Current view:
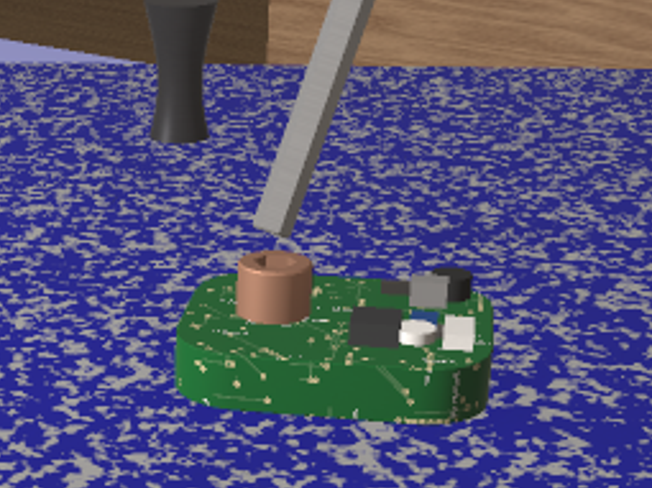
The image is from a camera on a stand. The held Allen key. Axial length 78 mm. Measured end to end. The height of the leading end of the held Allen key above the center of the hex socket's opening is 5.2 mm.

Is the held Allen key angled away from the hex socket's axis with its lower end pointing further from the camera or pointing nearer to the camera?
Nearer

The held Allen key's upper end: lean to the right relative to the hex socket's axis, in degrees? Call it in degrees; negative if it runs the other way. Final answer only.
18

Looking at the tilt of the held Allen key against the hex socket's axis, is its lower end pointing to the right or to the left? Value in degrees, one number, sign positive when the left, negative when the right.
18

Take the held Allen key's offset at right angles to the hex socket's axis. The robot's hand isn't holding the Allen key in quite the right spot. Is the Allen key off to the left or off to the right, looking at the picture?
It's off to the left.

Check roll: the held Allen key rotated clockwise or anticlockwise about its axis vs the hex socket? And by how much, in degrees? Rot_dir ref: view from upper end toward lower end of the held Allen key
Unclear from this view: probably between 20 degrees clockwise and 10 degrees anticlockwise. A closer look or another angle would help.

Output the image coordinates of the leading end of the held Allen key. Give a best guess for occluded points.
(270, 233)

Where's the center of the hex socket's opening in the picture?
(275, 261)

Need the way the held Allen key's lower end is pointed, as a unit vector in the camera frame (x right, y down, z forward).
[-0.32, 0.94, 0.14]

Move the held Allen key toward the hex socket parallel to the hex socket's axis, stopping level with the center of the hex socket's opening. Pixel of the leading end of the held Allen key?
(269, 260)

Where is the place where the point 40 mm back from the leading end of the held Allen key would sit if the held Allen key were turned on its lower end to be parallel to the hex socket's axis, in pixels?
(278, 14)

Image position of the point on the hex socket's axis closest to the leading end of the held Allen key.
(276, 234)
